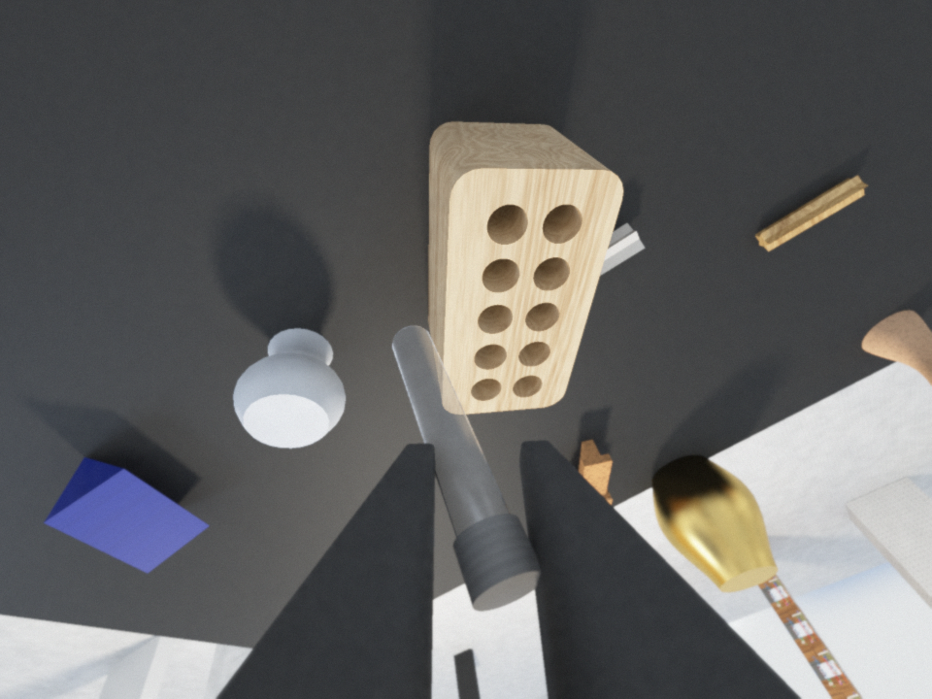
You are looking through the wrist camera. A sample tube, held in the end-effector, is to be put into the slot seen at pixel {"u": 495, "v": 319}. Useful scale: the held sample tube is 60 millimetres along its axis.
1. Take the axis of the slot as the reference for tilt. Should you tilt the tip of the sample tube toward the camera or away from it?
away
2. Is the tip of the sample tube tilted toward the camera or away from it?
toward
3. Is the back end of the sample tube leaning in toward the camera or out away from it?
away
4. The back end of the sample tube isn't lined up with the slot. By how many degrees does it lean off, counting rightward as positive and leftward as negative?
+9°
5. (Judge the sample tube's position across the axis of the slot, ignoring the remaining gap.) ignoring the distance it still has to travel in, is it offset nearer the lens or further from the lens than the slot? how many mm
nearer the lens, 26.0 mm
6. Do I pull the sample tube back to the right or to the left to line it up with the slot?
right
